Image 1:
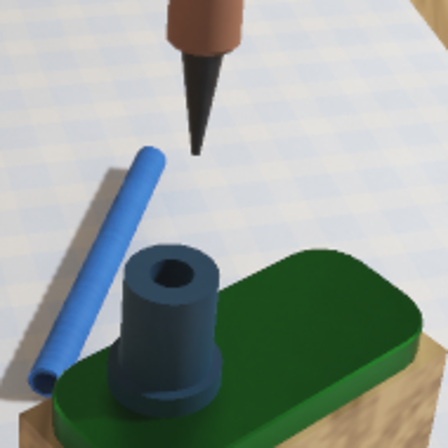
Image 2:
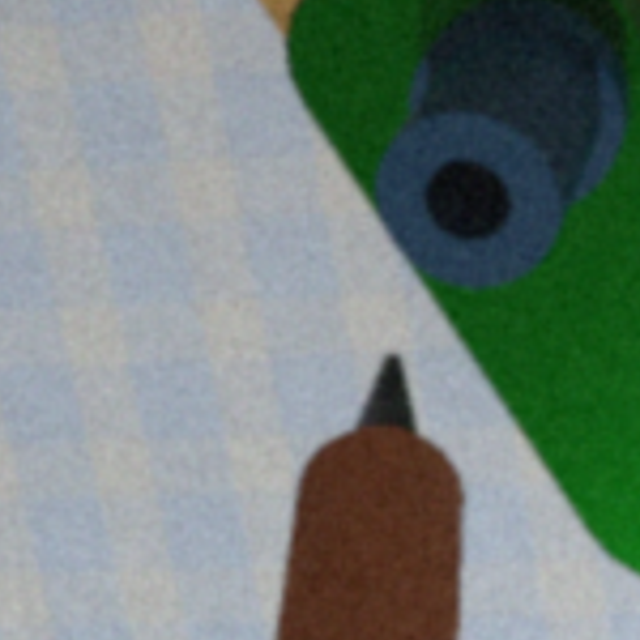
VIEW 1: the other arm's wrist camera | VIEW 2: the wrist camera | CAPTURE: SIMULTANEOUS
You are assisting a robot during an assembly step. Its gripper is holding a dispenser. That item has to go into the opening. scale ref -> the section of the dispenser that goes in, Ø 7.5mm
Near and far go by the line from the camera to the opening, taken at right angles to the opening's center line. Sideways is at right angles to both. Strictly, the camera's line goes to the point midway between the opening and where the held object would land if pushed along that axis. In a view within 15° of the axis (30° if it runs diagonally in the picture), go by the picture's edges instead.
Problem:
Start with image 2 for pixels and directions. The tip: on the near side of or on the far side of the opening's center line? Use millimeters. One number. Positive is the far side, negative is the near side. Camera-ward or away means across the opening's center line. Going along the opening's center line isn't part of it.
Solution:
2.3

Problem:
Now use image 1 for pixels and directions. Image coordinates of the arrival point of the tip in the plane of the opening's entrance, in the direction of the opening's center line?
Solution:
(185, 273)

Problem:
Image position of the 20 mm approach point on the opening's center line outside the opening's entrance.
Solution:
(178, 182)

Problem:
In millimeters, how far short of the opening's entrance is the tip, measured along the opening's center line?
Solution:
26.1 mm

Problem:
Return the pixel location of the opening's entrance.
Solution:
(171, 273)

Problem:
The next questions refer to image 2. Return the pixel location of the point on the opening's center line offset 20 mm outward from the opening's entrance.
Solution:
(412, 299)

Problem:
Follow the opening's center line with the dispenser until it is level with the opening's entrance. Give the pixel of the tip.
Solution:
(465, 225)

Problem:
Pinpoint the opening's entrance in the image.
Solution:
(467, 200)

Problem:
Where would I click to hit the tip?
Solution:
(392, 360)

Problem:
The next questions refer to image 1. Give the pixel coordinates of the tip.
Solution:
(195, 154)

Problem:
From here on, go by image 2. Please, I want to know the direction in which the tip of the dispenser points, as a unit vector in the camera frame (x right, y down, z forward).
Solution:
[0.00, -0.34, 0.94]

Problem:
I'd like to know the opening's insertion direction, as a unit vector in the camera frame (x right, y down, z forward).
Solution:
[0.21, -0.31, 0.93]

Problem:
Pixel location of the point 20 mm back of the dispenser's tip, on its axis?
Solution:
(380, 495)

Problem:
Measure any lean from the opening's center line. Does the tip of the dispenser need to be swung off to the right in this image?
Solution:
Yes.

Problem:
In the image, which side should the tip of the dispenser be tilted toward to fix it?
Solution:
Right

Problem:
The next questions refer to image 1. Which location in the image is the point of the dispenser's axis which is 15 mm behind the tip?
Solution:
(201, 71)

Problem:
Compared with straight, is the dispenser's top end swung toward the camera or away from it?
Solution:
The top end is swung away from the camera.
